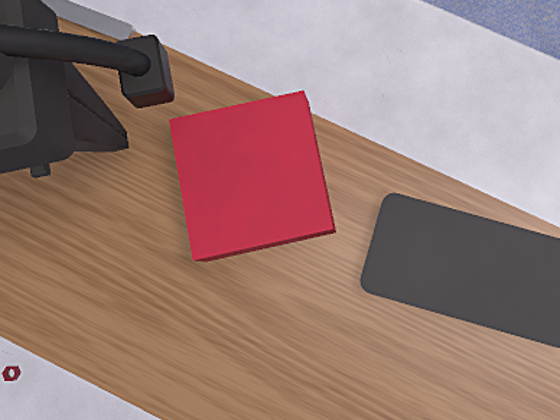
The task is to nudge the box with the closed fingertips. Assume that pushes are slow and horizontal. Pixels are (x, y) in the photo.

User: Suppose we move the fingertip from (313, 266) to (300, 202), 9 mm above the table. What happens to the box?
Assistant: It slides, and turns counterclockwise by about 15° (seen from above).
